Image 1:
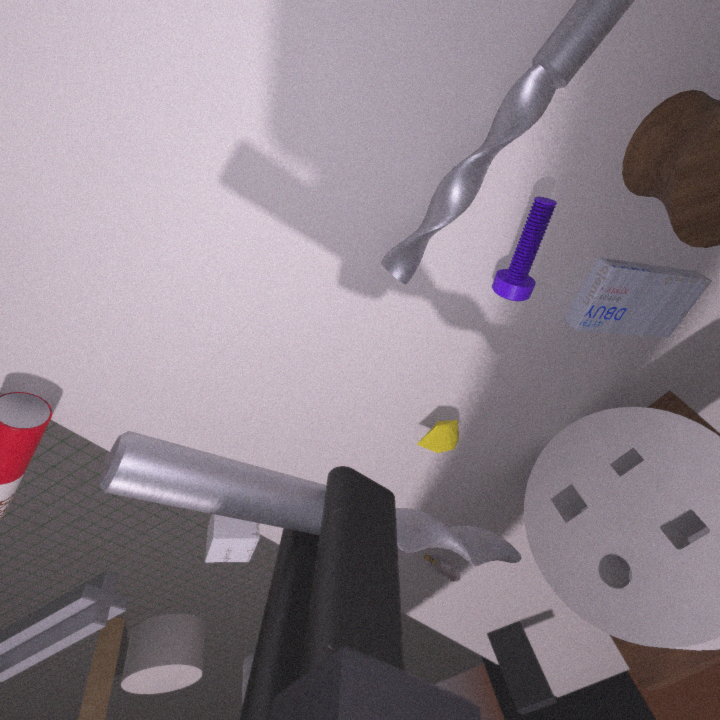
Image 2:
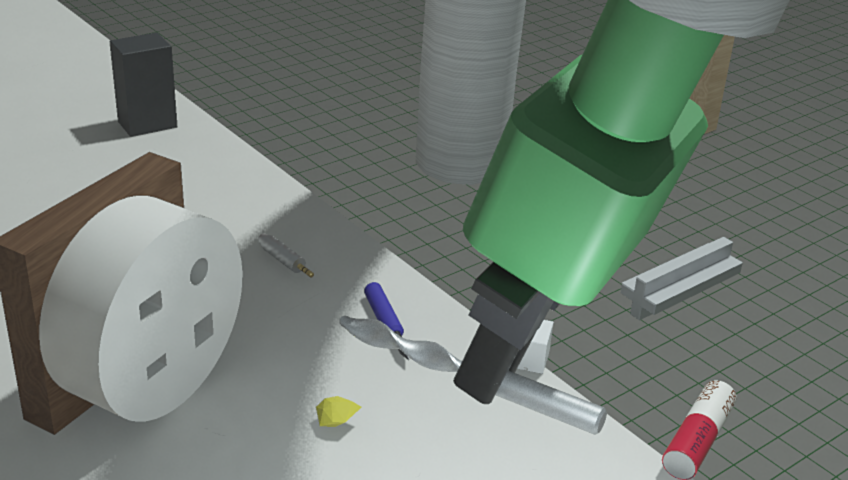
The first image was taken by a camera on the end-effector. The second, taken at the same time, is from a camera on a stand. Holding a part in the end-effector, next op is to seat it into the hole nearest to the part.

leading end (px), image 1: (506, 553)
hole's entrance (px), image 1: (614, 571)
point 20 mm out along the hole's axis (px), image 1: (592, 565)
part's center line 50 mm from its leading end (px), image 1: (405, 529)
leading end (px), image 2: (345, 321)
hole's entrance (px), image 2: (199, 271)
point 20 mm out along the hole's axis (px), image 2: (231, 284)
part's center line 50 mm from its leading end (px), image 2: (436, 357)
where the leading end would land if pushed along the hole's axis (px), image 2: (199, 264)
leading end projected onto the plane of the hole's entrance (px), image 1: (620, 580)

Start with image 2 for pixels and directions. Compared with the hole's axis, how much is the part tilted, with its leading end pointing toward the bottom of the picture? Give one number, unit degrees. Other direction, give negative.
0.0

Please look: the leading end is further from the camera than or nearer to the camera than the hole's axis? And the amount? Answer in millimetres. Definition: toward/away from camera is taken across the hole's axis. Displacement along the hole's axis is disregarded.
nearer, 3 mm
